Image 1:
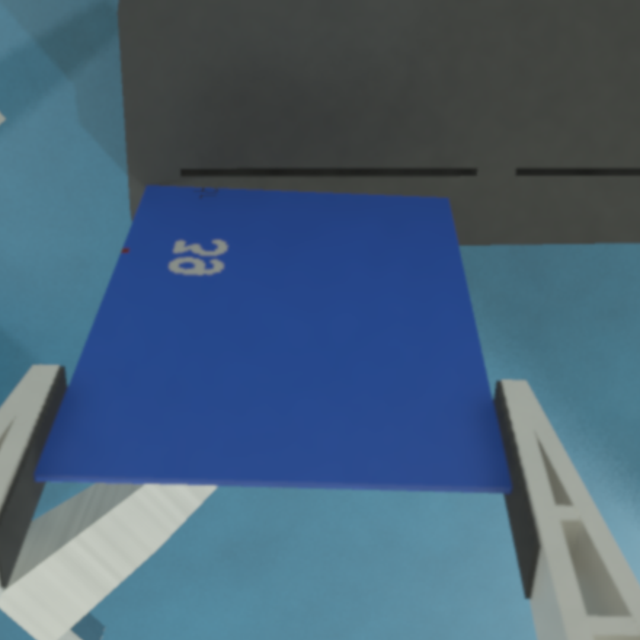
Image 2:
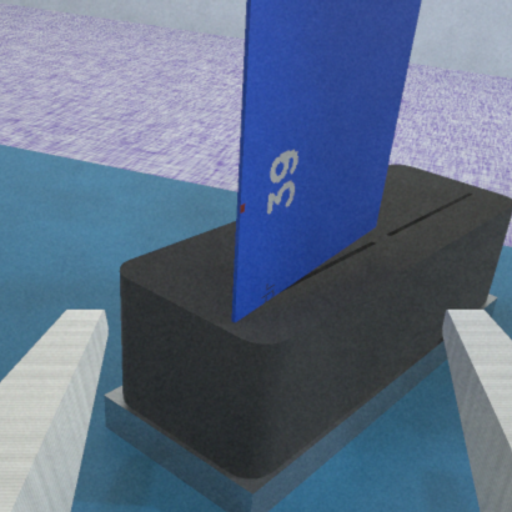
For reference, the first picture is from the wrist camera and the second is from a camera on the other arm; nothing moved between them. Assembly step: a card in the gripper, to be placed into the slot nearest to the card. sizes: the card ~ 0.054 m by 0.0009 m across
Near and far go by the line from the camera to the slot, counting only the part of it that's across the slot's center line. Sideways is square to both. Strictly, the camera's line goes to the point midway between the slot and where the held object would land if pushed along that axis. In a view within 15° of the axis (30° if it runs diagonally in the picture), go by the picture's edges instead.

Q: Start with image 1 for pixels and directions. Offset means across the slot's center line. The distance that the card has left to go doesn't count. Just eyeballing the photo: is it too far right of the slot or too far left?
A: It's too far left.

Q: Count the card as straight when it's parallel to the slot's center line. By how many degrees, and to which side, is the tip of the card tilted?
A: 9.1° to the right

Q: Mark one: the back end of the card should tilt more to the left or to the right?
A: right

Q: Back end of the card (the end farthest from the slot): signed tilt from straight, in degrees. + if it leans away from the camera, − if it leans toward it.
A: 1.5°

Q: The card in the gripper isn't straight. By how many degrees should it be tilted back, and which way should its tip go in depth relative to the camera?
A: 1.5°, tip away from the camera

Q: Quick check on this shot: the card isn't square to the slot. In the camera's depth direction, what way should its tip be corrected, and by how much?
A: Away from the camera, 1.5°
